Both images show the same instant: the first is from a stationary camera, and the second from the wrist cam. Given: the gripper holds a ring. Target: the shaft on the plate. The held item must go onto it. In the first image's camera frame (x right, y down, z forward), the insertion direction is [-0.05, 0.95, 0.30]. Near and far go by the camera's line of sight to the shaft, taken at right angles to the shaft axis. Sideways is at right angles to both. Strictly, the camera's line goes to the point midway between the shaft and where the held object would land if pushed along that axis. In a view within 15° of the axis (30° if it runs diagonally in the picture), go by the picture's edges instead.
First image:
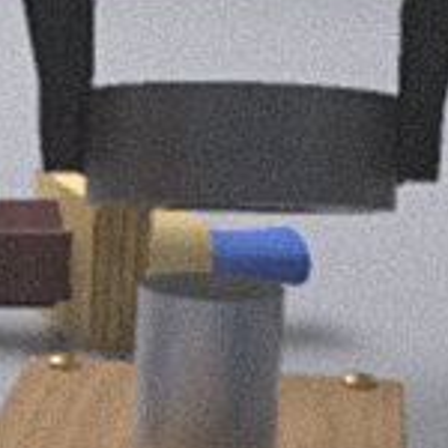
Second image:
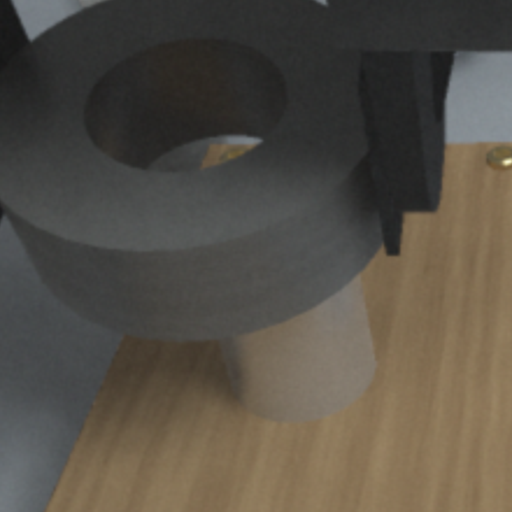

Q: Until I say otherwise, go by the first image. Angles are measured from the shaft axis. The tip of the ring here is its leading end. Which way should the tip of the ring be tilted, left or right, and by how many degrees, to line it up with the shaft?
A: Left, 2 degrees
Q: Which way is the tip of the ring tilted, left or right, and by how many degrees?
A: Right, 2 degrees
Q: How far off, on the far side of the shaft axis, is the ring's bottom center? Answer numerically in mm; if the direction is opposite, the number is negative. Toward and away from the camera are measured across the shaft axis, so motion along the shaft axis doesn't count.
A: 5.4
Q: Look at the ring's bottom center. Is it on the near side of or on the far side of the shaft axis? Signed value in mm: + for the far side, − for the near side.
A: 5.4
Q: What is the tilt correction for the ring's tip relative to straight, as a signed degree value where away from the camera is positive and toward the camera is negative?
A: +12°
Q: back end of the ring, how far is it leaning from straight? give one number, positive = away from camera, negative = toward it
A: +12°
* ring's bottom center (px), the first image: (240, 208)
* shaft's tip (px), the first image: (212, 286)
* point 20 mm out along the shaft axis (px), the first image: (222, 97)
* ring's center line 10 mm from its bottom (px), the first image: (242, 114)
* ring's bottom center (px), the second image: (218, 198)
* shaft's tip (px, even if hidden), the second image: (270, 227)
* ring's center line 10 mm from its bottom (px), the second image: (193, 120)
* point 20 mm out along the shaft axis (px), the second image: (229, 51)
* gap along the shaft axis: 7.6 mm
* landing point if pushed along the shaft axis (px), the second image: (235, 261)
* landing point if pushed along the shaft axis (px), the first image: (236, 277)
